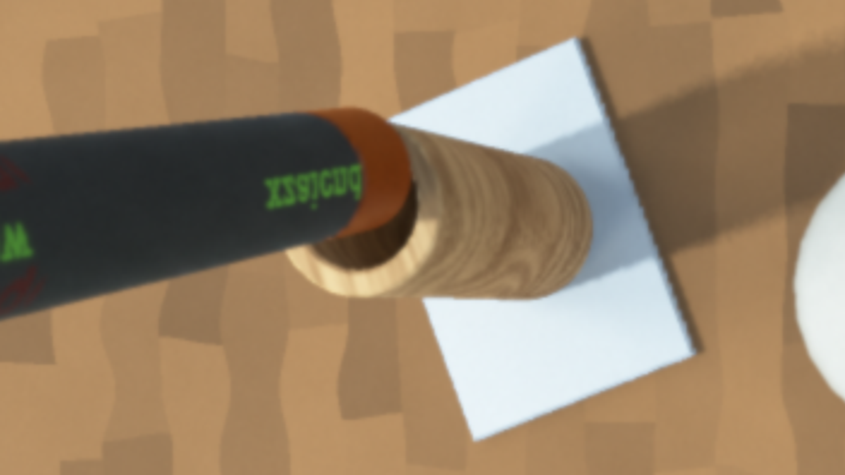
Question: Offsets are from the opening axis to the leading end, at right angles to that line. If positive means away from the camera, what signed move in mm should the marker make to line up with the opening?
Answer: +1 mm

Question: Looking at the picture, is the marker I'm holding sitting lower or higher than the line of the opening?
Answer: higher

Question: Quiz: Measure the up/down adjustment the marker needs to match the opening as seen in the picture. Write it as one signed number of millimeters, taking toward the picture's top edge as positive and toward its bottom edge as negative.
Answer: -4 mm

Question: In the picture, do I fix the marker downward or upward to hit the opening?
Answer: Fix it downward in the picture.

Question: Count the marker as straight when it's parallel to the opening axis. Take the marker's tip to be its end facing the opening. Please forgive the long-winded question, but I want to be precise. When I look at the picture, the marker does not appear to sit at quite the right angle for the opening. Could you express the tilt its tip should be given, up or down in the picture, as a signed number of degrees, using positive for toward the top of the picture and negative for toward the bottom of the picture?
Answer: -9°

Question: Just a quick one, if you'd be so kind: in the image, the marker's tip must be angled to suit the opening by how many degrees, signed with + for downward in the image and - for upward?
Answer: +9°
